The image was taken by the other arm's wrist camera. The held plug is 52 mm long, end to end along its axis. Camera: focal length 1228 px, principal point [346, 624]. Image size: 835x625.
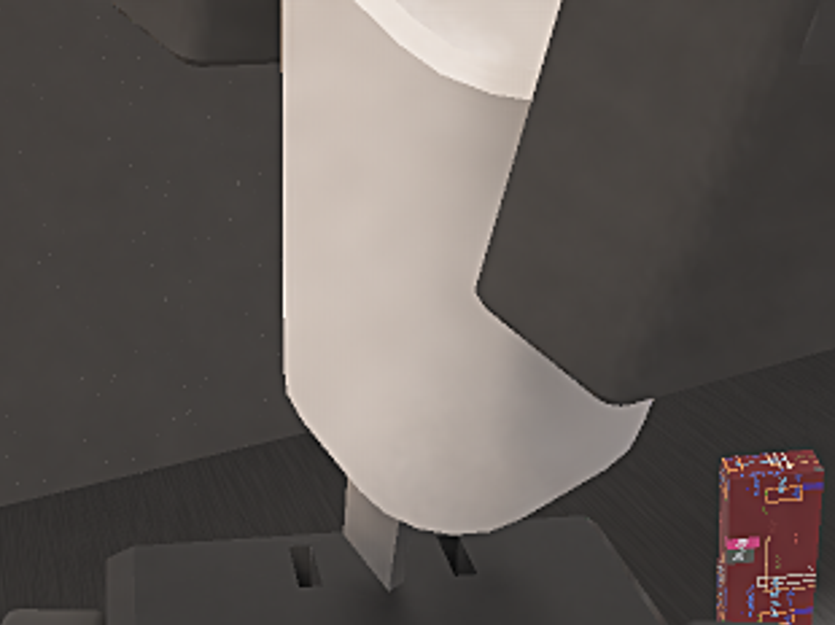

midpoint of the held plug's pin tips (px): [436, 523]
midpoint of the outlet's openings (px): [381, 560]
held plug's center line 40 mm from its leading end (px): [516, 117]
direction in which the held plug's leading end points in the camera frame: [-0.04, 0.47, 0.88]
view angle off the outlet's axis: 60.1°
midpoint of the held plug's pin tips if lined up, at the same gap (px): [382, 528]
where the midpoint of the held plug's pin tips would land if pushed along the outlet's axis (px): [434, 555]
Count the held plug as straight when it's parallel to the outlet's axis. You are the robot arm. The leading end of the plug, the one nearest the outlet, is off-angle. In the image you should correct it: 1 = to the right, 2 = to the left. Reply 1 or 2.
1
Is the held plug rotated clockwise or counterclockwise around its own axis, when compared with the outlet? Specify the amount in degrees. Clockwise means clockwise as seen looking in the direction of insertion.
counterclockwise, 26.0°
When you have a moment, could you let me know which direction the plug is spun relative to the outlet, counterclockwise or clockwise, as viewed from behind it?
Counterclockwise
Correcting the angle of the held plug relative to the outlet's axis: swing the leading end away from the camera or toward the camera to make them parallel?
toward
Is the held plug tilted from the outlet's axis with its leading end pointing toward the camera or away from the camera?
away
